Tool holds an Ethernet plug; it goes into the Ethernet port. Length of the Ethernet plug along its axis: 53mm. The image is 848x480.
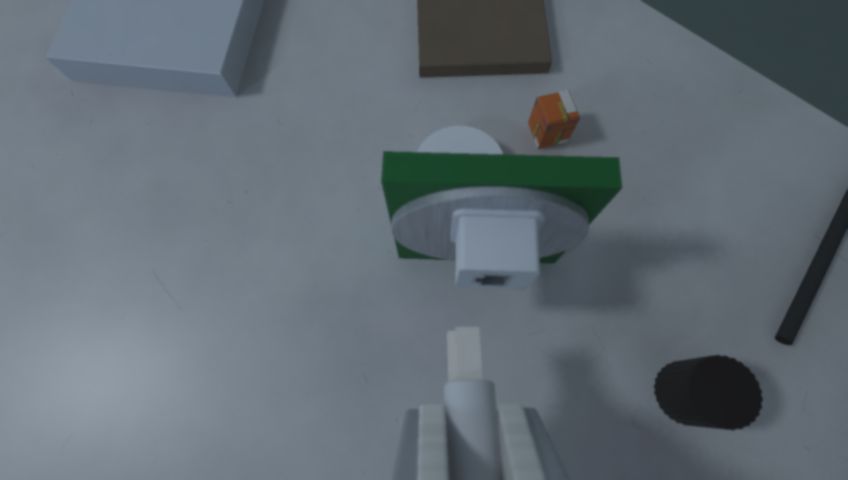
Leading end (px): [466, 332]
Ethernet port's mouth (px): [494, 280]
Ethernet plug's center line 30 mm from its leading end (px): [471, 443]
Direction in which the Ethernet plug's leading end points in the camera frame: [-0.01, -0.88, 0.47]
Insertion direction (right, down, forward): [0.04, -0.95, 0.32]
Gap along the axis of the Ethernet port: 1.60 cm
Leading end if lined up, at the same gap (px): [495, 333]
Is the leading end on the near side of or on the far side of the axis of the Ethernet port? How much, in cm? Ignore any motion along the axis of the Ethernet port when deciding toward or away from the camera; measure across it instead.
Near side, 0.16 cm
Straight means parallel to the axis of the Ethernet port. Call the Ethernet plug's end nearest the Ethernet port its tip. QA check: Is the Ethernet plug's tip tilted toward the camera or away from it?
The tip is tilted 9° away from the camera.
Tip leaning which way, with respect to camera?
Away from the camera.
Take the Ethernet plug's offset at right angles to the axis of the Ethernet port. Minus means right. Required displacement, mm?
-8.5 mm
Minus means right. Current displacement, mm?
8.5 mm
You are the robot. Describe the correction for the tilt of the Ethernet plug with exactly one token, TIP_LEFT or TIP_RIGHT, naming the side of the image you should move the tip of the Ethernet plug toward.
TIP_RIGHT
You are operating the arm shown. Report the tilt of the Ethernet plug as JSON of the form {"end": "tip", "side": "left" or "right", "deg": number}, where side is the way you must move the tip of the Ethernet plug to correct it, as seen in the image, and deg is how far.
{"end": "tip", "side": "right", "deg": 4}
